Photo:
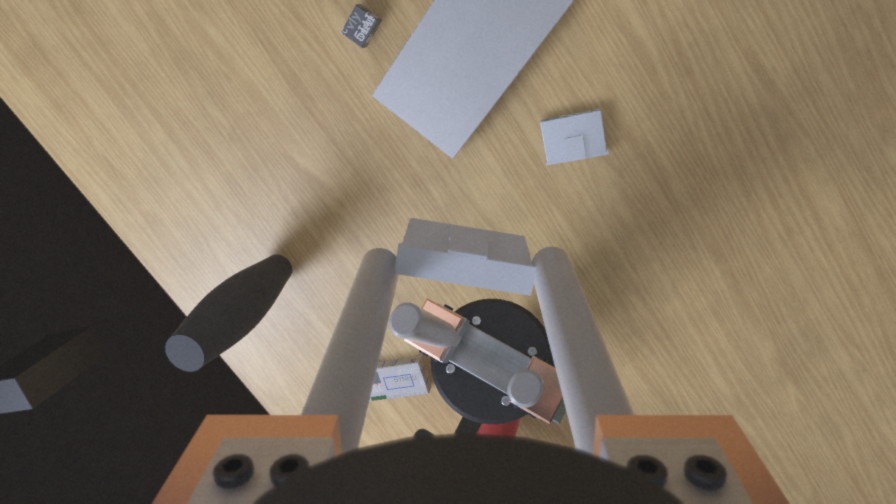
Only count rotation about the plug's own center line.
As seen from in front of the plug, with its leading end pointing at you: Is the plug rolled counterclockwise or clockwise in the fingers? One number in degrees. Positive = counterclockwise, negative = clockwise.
10
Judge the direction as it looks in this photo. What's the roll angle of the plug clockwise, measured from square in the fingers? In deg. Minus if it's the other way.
10
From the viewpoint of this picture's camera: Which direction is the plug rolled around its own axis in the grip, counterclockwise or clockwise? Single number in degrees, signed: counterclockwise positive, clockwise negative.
-10
